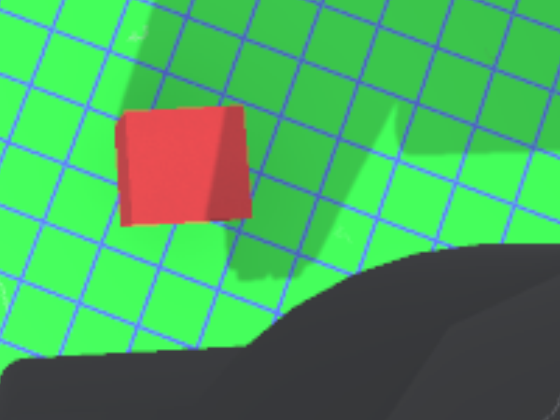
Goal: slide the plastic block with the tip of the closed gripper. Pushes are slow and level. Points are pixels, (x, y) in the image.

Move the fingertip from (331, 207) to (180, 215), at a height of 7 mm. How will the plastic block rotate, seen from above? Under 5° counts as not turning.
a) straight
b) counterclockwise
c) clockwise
c
